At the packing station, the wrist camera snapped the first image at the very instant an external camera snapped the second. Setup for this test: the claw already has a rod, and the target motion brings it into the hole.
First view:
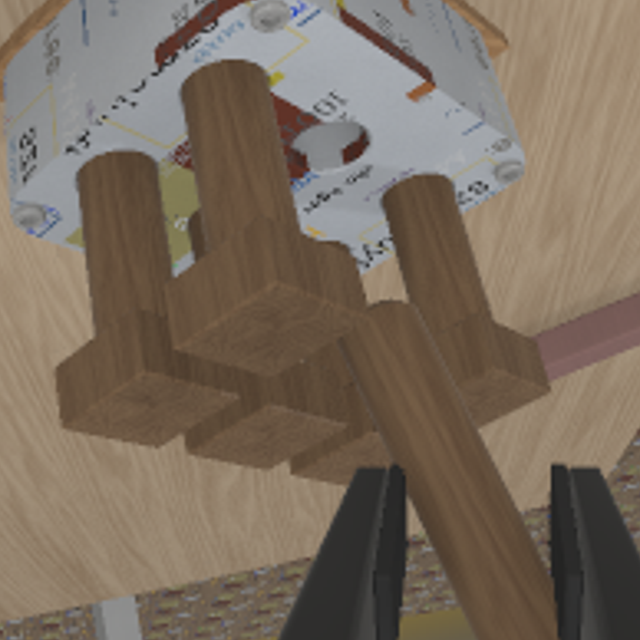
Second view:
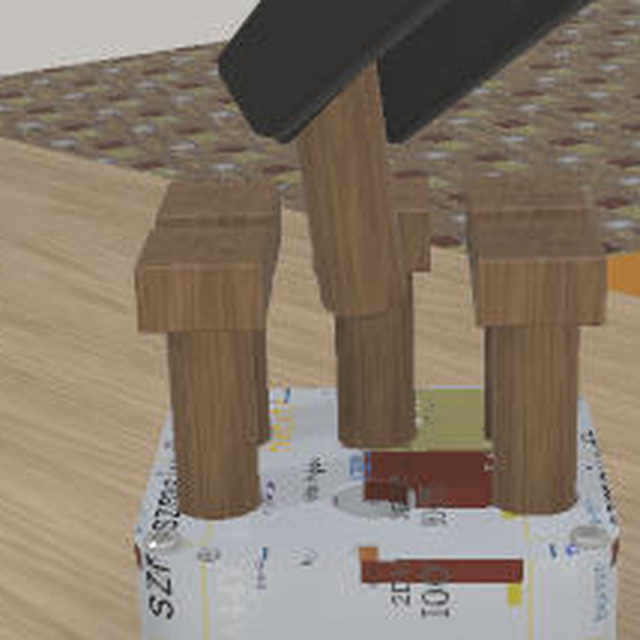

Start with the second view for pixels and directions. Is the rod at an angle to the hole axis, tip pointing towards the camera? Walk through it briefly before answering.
If it were straight, the rod would be seen about 70° from end-on
It's seen about 62° from end-on
Its tail end leans 70 - 62 = 8° towards the camera, so its tip points away from the camera
Answer: No
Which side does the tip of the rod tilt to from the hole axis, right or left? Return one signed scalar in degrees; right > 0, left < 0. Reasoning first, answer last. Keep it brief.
Tip at (365,303)
30 mm back along its center line: (340,138)
If it were straight, that would be at (360,128)
The difference has a component of 20.8 px left
At about 6.27 px/mm, that's 20.8 / 6.27 = 3.3 mm
Its tail end leans asin(3.3 / 30) = 6° that way, so its tip points right
Answer: 6
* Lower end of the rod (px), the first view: (373,319)
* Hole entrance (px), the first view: (330,148)
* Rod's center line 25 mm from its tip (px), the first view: (435,446)
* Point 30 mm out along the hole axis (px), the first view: (365,286)
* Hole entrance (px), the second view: (375,497)
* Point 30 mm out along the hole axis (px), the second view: (371,337)
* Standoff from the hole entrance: 35.8 mm
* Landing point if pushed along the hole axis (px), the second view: (370,496)
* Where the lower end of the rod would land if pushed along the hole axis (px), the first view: (331,151)
